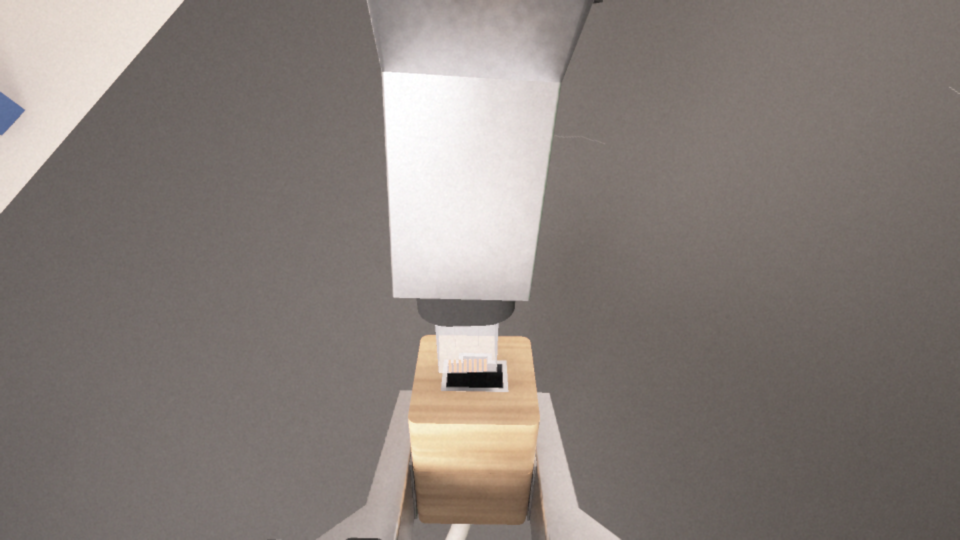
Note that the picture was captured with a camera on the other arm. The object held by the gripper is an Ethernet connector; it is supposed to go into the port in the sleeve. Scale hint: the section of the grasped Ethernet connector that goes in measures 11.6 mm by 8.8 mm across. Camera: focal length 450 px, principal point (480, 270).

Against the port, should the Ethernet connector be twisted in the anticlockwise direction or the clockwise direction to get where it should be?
clockwise

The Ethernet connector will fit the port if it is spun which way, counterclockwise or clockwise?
clockwise

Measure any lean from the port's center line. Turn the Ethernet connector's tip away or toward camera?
toward

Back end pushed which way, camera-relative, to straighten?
Away from the camera.

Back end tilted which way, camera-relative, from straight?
Toward the camera.

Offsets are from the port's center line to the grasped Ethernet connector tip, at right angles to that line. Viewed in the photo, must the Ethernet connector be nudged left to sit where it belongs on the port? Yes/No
No

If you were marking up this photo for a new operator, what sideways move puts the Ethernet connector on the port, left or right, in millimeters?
Right, 1.6 mm

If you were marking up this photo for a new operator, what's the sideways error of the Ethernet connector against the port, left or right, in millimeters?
Left, 1.6 mm

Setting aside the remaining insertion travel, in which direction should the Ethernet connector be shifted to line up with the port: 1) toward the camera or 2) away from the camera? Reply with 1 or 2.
2
